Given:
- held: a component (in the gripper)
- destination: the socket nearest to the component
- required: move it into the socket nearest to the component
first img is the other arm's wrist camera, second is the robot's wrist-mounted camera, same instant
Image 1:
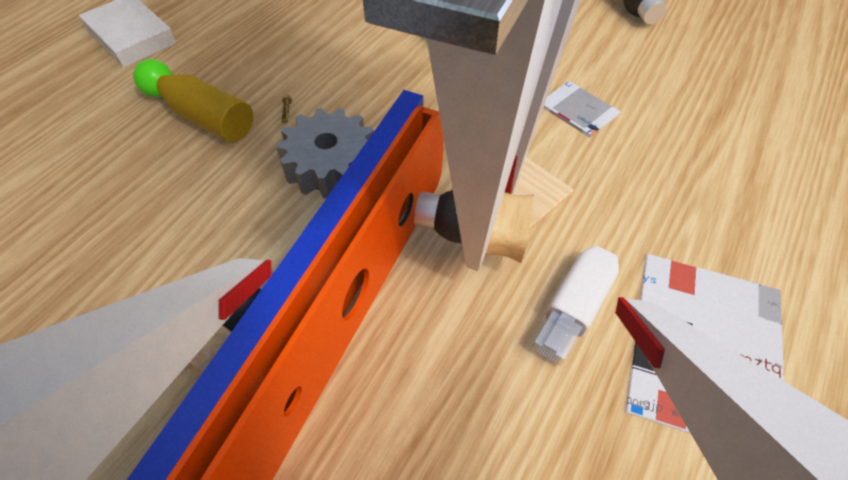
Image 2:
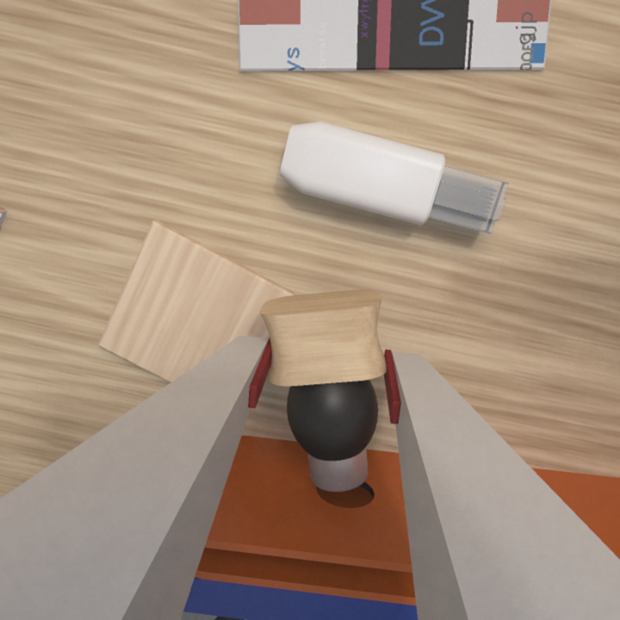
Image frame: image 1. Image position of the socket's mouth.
[406, 209]

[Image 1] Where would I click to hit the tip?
[417, 208]

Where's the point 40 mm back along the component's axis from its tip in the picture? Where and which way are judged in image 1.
[523, 227]

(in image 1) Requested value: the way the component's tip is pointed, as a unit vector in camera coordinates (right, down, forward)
[-0.98, -0.19, 0.11]

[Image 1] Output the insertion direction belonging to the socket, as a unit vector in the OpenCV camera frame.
[-0.91, -0.34, 0.22]

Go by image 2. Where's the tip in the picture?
[339, 476]

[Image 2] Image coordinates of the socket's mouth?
[345, 490]

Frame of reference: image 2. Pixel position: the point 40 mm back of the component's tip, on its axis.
[321, 308]

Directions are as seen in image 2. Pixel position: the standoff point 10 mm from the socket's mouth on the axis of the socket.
[349, 452]

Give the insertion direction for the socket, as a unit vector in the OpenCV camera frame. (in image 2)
[-0.09, 0.96, 0.26]

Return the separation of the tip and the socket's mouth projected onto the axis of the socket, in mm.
4 mm

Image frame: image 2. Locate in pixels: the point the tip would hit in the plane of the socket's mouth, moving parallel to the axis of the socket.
[337, 492]

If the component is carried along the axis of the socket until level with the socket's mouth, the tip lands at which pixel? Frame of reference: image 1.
[407, 205]

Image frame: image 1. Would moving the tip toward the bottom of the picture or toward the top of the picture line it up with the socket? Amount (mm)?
down, 2 mm

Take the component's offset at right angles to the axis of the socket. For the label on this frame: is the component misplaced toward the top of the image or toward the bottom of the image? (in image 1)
Top

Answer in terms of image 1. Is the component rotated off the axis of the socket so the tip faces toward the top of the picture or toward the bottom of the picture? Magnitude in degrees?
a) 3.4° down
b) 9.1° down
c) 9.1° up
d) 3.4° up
b

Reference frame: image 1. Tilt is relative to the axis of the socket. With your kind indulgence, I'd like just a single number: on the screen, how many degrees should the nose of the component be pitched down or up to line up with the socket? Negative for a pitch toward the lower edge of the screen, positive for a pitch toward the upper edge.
+9.1°

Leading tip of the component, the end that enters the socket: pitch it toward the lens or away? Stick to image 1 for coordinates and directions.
Away
